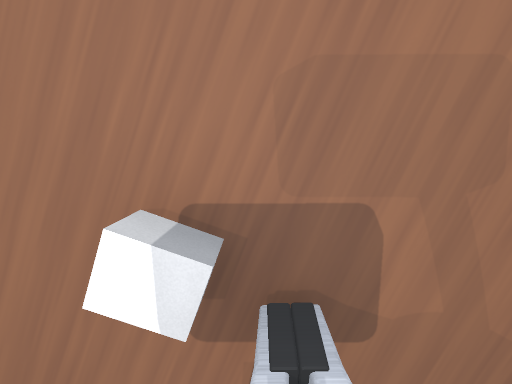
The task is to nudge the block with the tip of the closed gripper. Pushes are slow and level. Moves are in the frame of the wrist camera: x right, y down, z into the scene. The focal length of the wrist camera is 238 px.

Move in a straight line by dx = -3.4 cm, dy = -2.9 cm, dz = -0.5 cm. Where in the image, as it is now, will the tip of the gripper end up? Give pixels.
(198, 256)

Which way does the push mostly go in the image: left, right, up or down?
left

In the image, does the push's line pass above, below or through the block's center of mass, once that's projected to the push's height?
Above it

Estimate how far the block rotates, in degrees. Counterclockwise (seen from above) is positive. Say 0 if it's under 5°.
20

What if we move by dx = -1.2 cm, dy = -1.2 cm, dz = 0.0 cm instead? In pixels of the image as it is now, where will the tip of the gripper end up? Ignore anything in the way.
(258, 294)
